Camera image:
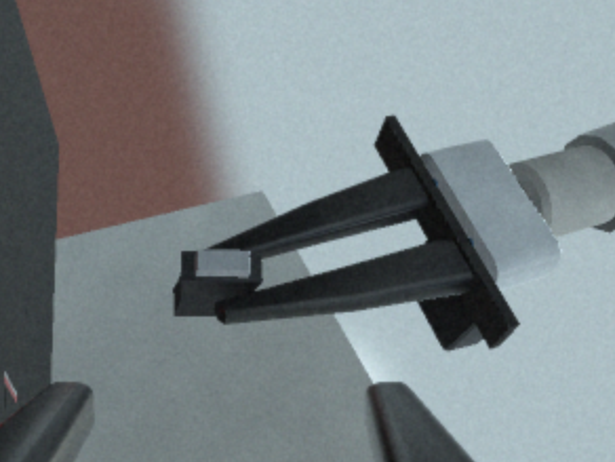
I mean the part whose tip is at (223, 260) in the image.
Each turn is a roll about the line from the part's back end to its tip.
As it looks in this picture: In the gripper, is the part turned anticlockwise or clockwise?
clockwise

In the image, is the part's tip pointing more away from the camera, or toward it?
toward
